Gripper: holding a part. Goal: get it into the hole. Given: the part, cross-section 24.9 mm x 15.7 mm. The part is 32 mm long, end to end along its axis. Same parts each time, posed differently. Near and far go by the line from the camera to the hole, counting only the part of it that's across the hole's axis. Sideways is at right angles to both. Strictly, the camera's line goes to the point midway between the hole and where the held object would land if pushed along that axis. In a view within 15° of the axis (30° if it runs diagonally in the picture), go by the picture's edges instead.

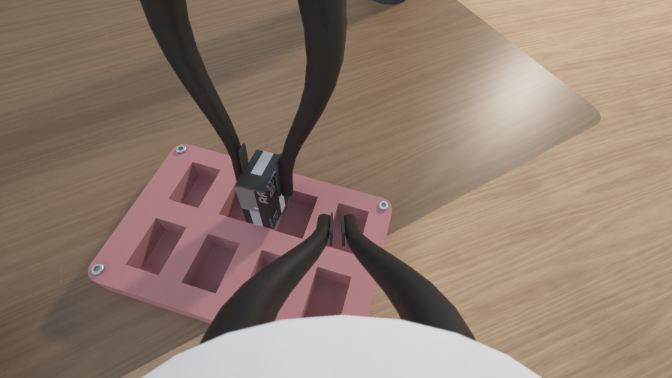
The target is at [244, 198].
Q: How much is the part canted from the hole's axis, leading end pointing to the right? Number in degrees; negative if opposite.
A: 0.2

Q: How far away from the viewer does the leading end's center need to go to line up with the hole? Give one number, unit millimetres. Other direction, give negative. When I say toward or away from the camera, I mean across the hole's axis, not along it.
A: 12.1

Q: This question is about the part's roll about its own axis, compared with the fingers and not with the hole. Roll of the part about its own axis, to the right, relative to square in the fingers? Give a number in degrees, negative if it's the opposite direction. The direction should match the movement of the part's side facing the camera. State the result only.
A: -0.2

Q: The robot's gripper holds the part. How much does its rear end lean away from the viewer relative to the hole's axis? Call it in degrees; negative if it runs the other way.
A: 6.8

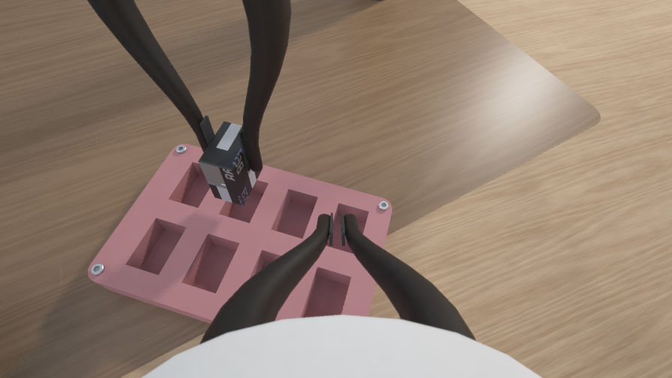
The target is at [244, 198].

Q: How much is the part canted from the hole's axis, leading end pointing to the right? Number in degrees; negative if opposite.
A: 0.0

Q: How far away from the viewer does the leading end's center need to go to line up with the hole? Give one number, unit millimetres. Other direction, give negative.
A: 0.4

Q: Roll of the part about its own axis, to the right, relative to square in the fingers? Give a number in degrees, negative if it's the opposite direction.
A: 0.0

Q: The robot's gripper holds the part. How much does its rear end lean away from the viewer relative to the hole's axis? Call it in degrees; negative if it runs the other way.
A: 0.0

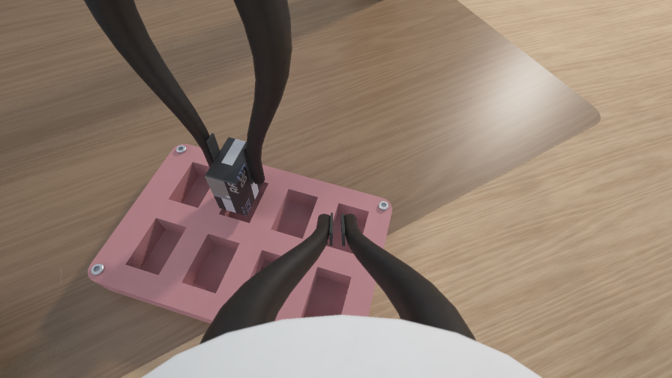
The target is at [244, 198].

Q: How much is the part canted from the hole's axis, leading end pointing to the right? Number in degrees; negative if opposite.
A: 0.0

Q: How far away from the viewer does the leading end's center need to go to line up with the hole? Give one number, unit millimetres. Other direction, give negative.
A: 0.0

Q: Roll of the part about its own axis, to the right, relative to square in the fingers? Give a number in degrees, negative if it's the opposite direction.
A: 0.0

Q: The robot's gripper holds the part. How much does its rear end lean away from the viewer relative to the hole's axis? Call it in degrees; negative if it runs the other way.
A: 0.0

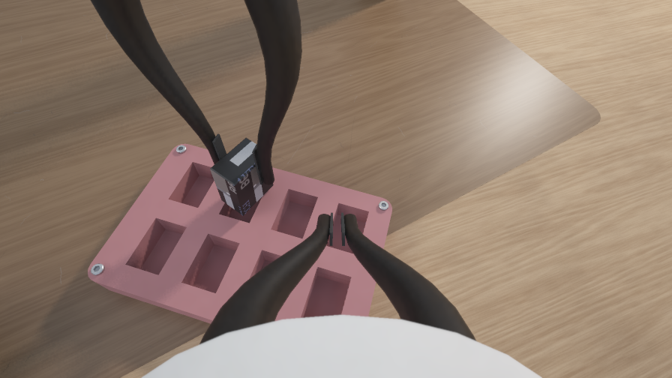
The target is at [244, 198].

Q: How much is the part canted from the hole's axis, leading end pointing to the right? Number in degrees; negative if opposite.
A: -1.7

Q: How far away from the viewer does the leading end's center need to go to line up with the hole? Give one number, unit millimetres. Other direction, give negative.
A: -1.2

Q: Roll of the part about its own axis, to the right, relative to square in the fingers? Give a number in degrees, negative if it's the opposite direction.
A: -18.6

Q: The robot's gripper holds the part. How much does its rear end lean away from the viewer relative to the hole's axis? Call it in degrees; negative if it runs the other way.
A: -1.3

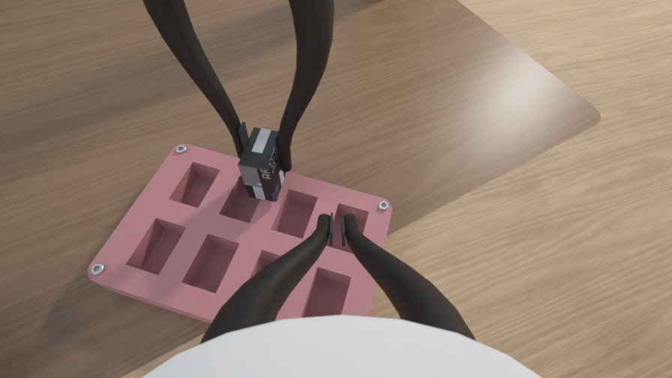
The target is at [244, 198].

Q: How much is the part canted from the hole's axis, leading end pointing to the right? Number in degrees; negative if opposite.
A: 1.9

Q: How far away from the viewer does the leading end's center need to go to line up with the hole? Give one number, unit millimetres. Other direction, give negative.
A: -5.4

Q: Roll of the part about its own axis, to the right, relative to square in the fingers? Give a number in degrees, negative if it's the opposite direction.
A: 5.1

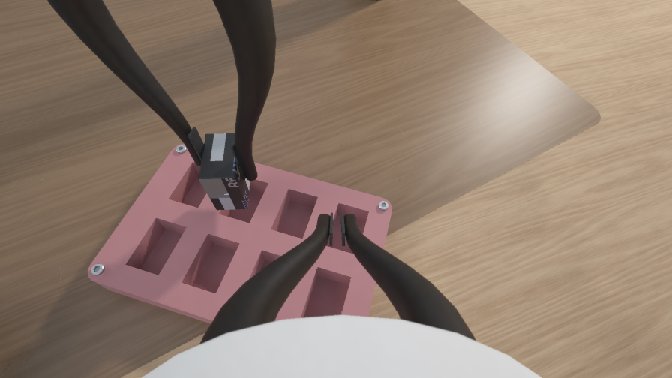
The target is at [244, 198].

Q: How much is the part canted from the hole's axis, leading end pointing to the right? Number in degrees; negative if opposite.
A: 2.0

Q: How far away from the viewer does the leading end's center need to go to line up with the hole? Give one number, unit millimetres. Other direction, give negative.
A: 0.6

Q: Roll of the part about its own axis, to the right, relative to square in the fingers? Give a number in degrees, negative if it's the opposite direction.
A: 19.8

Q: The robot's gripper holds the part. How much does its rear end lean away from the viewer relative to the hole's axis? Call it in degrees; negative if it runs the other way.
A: -2.0

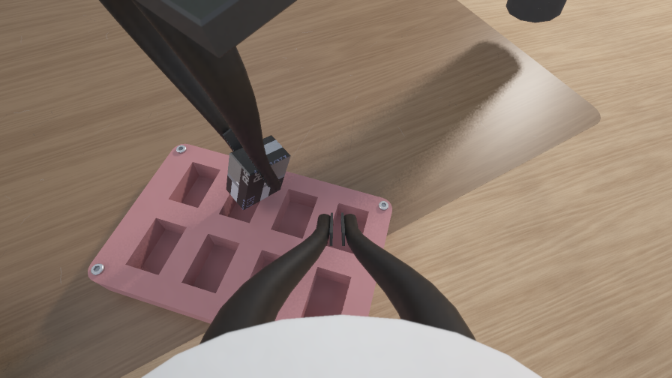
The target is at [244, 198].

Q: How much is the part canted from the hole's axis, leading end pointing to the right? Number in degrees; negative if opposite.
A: -14.3

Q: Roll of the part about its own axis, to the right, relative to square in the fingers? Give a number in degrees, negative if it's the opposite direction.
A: 0.6

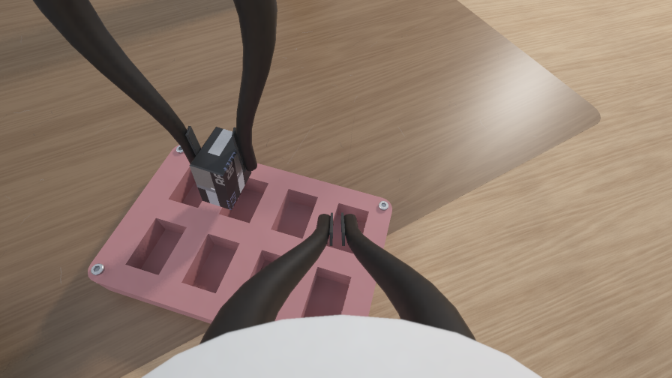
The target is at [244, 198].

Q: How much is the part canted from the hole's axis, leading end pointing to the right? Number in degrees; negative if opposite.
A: -4.0

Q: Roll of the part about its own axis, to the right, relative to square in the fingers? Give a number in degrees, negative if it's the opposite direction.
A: -15.9
